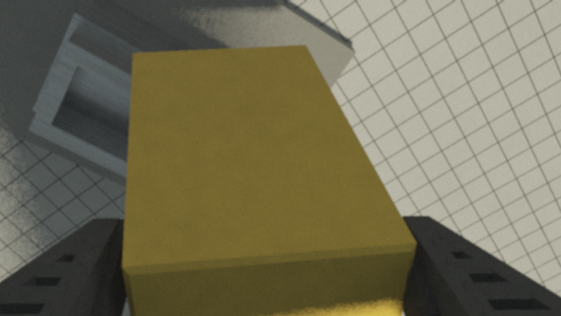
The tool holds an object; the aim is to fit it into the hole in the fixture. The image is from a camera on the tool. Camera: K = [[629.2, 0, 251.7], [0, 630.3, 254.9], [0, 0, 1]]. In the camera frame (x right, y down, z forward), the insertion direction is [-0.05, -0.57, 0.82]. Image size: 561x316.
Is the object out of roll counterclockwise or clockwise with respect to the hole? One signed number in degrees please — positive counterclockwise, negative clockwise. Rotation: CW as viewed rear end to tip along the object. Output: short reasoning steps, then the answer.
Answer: Across its tip, its midline runs from (140, 86) to (300, 78)
Matched to the hole, that would run from (148, 43) to (287, 117)
So it's rolled about 32° counterclockwise
Answer: 32

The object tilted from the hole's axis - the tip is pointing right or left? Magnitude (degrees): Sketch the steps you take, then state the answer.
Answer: Tip at (221, 82)
50 mm back along its center line: (246, 189)
If it were straight, that would be at (223, 178)
The difference has a component of 24.1 px right
At about 5.4 px/mm, that's 24.1 / 5.4 = 4.5 mm
Its rear end leans asin(4.5 / 50) = 5° that way, so its tip points left
Answer: 5 degrees left

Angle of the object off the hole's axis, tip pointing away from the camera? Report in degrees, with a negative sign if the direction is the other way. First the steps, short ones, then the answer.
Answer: If it were straight, the object would be seen about 20° from end-on
It's seen about 23° from end-on
Its rear end leans 23 - 20 = 3° away from the camera, so its tip points toward the camera
Answer: -3

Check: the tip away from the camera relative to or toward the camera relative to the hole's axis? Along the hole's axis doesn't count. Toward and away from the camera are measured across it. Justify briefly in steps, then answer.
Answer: Tip at (221, 82), hole at (138, 134)
Gap along the axis ≈ 6.8 mm
Pushed straight in, it lands at (221, 73)
Its miss has a component of 72.7 px toward the camera
Scale that way ≈ 3.62 px/mm
Offset = 72.7 / 3.62 = 20.1 mm
Answer: toward

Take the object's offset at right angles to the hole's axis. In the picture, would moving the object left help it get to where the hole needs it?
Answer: Yes

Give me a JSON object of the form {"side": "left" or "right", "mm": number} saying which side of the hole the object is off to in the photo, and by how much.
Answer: {"side": "right", "mm": 19.4}

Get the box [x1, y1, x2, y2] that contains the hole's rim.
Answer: [50, 65, 223, 193]

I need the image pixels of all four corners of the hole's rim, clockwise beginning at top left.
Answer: (77, 65), (223, 143), (191, 193), (50, 124)

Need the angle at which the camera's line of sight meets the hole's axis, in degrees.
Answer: 25

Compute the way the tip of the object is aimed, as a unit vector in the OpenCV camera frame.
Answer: [-0.13, -0.61, 0.78]
